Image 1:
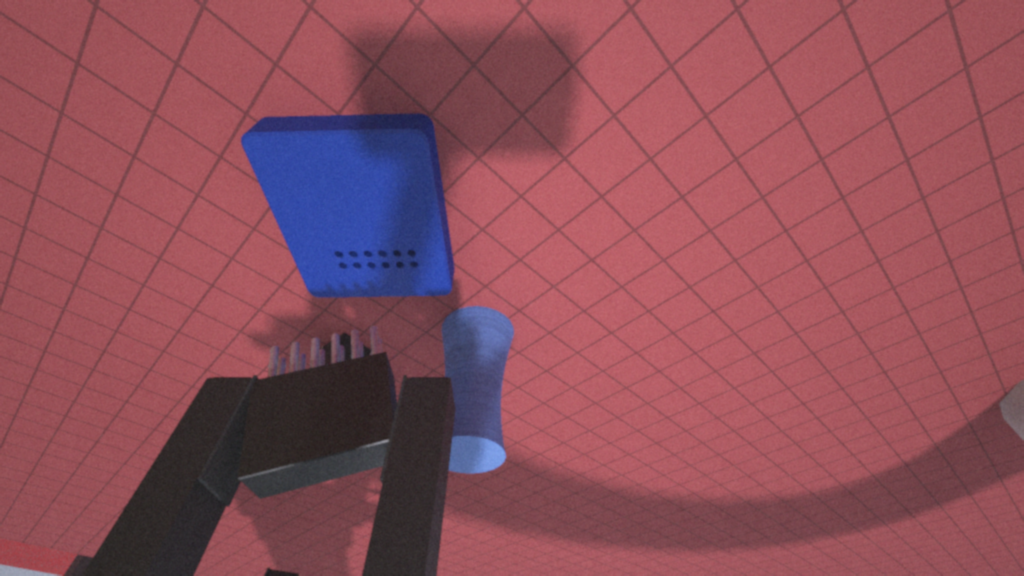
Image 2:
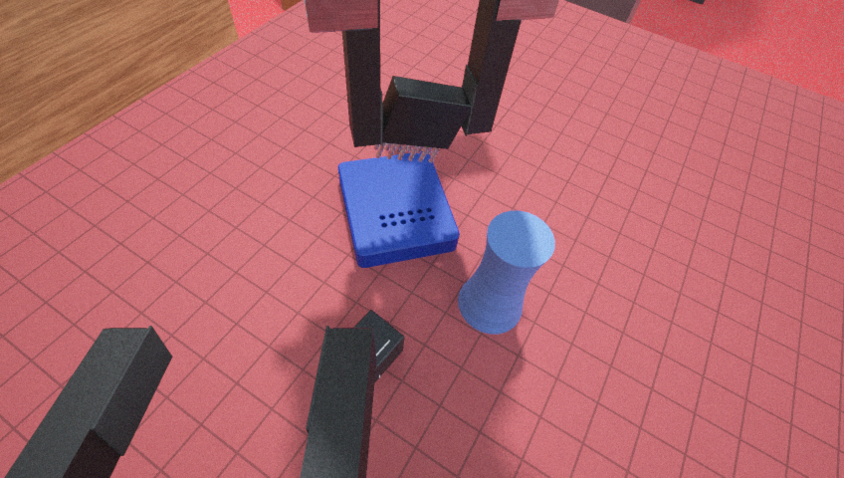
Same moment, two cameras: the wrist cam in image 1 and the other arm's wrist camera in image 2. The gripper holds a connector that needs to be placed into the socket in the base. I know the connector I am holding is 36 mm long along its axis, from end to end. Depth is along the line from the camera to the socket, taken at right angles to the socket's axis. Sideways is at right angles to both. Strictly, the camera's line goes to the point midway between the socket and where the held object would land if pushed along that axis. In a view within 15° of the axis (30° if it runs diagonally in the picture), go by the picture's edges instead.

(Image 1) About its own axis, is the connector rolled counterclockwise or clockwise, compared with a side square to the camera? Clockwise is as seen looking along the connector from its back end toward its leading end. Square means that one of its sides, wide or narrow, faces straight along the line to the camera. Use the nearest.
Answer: counterclockwise

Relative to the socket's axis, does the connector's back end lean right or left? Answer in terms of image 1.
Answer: right

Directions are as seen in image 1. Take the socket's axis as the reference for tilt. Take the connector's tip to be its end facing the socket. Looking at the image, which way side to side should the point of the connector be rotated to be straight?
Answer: Right

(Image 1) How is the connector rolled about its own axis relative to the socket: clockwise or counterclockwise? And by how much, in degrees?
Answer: clockwise, 1°

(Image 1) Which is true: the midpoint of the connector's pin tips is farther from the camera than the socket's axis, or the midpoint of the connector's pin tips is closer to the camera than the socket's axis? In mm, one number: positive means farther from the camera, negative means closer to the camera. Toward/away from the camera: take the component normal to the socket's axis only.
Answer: -2

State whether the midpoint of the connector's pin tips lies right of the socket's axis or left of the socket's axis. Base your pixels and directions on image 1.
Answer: left

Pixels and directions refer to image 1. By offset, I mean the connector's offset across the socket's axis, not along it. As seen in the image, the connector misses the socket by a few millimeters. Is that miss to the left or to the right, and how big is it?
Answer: To the left, 4 mm
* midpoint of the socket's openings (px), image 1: x=376, y=260
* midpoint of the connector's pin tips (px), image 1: x=328, y=343
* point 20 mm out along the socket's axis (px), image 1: x=362, y=299
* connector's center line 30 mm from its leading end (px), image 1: x=326, y=444
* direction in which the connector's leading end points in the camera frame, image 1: [-0.28, -0.68, 0.68]
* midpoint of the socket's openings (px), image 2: x=407, y=217
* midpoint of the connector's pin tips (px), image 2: x=403, y=154
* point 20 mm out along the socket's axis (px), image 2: x=408, y=192
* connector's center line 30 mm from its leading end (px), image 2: x=428, y=103
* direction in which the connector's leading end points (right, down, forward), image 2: [-0.35, 0.54, 0.77]
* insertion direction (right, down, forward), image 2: [-0.08, 0.56, 0.83]
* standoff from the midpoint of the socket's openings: 42 mm
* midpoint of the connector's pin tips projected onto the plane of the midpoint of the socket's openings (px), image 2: x=400, y=212
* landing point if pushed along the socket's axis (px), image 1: x=366, y=251

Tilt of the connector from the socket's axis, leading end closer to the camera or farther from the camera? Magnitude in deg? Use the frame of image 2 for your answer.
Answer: closer, 1°

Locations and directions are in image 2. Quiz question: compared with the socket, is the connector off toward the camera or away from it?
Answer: Away from it

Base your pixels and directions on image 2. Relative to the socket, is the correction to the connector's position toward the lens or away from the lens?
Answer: Toward the lens
